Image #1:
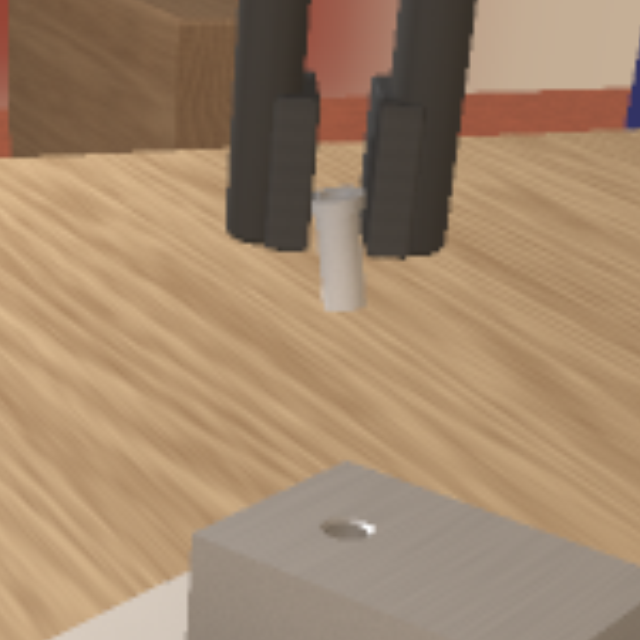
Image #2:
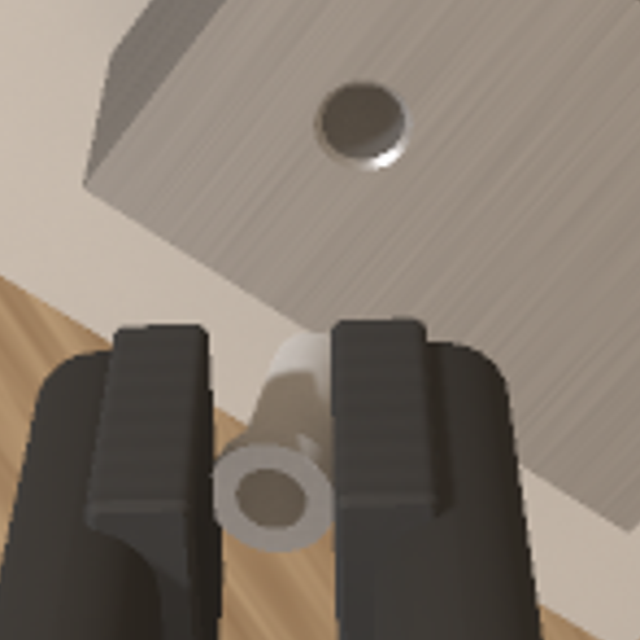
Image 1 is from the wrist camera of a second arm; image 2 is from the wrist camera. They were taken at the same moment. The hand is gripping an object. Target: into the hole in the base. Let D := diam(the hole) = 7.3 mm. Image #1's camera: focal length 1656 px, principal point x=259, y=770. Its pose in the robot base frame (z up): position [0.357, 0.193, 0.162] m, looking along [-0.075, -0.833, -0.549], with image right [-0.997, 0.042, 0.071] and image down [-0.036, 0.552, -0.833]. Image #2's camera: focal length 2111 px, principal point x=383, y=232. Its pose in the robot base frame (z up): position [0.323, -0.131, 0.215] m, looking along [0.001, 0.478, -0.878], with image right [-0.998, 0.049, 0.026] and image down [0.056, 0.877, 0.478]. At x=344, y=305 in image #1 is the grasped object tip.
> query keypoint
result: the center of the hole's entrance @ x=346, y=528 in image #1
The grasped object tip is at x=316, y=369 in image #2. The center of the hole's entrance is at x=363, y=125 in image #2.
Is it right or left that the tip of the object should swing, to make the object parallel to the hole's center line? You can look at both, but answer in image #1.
left
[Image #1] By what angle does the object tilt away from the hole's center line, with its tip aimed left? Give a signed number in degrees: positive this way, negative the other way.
-10
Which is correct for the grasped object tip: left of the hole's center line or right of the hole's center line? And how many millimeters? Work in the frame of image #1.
left, 3.9 mm
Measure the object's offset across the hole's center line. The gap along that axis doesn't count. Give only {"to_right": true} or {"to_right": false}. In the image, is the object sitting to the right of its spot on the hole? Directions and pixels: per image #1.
{"to_right": false}
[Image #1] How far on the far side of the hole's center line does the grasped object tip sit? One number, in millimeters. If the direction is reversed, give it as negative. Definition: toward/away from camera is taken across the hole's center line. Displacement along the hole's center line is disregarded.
-2.0
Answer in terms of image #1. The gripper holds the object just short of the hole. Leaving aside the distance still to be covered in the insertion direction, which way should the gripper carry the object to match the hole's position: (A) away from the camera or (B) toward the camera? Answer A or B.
A
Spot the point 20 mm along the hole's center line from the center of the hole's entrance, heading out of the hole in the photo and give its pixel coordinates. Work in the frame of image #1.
x=359, y=411
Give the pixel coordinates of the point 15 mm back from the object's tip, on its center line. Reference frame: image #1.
x=336, y=202
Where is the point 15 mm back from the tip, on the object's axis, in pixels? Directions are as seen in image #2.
x=274, y=489
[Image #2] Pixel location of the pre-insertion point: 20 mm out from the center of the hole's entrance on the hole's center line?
x=367, y=236
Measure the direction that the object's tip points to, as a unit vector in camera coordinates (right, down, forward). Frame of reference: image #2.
[0.15, -0.46, 0.87]
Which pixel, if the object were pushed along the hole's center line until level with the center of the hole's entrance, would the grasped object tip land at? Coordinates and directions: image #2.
x=317, y=143
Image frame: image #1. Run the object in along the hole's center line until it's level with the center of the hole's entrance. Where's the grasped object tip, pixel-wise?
x=322, y=531
